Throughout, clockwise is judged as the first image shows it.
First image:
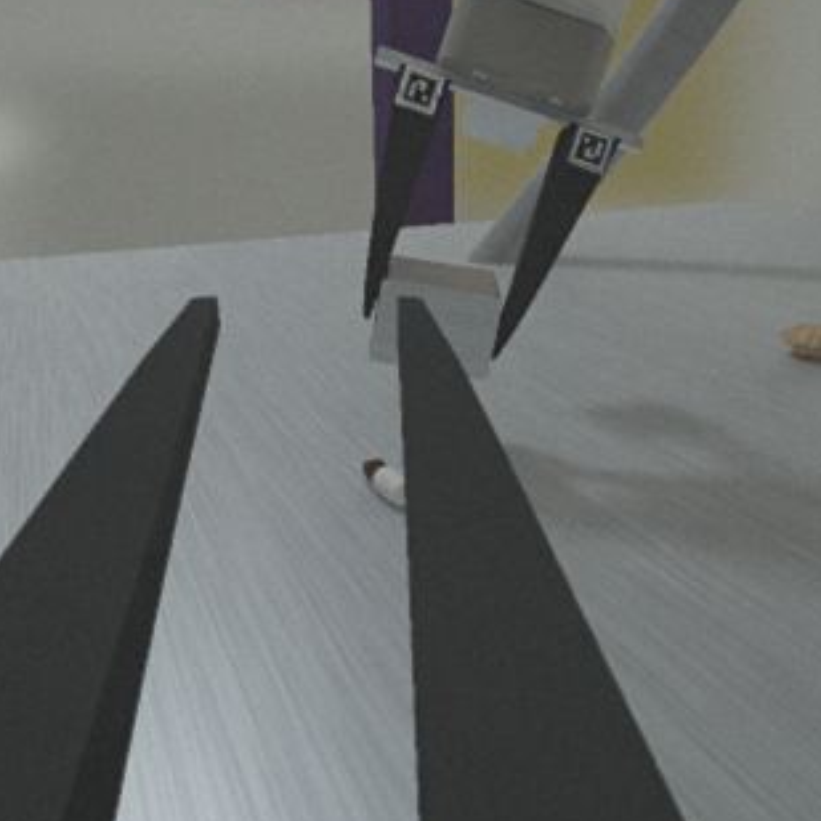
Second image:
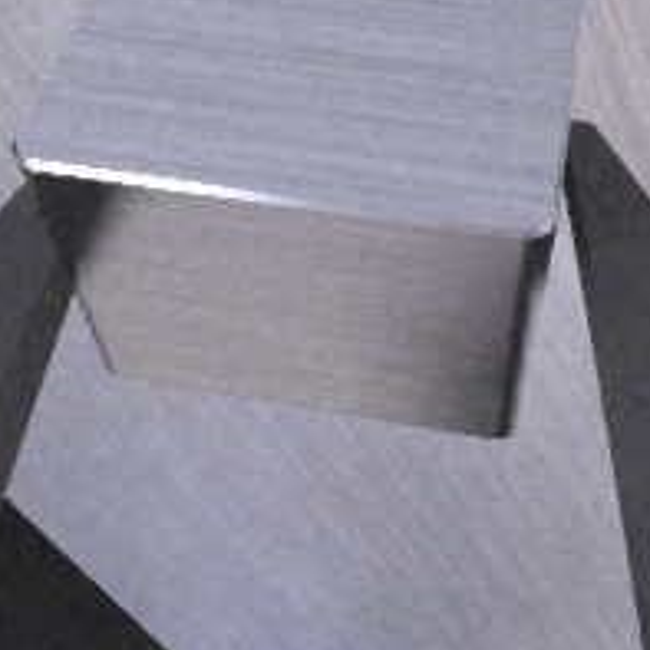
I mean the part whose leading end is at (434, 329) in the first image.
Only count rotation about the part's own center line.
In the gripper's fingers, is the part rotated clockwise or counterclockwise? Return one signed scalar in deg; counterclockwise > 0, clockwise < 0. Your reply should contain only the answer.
+10
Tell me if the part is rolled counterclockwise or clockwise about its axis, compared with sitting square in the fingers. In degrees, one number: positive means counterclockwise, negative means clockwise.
+10
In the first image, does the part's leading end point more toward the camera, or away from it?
toward
